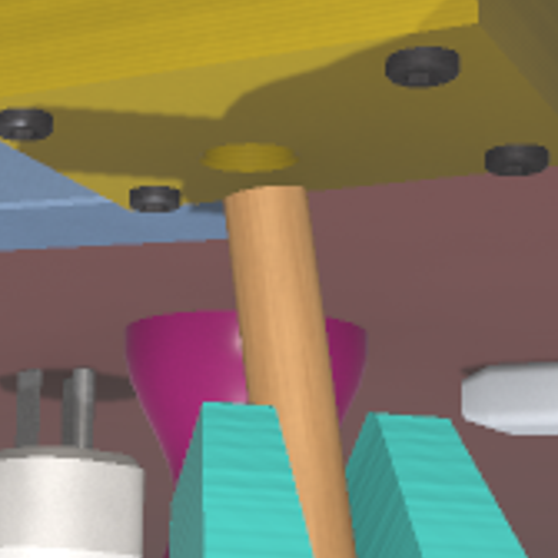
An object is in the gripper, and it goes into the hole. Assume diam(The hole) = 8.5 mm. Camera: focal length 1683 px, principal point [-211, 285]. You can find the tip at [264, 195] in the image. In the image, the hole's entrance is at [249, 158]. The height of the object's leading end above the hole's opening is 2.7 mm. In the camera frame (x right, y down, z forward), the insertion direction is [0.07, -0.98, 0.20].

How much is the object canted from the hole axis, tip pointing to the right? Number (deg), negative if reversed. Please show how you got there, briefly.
Tip at [264, 195]
30 mm back along its center line: [306, 516]
If it were straight, that would be at [261, 516]
The difference has a component of 45.4 px to the right
At about 11.54 px/mm, that's 45.4 / 11.54 = 3.9 mm
Its back end leans asin(3.9 / 30) = 7° that way, so its tip points to the left
Final answer: -7
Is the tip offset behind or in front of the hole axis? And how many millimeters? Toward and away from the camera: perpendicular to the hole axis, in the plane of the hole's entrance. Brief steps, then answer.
Tip at [264, 195], hole at [249, 158]
Gap along the axis ≈ 2.7 mm
Pushed straight in, it lands at [265, 168]
Its miss has a component of 10.4 px away from the viewer
Scale that way ≈ 3.02 px/mm
Offset = 10.4 / 3.02 = 3.4 mm
Final answer: 3.4 mm behind
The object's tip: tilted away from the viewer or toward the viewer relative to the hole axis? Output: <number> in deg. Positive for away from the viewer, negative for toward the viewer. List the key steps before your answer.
If it were straight, the object would be seen about 75° from end-on
It's seen about 78° from end-on
Its back end leans 78 - 75 = 3° away from the viewer, so its tip points toward the viewer
Final answer: -3
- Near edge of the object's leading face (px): [265, 186]
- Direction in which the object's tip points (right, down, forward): [-0.07, -0.98, 0.19]
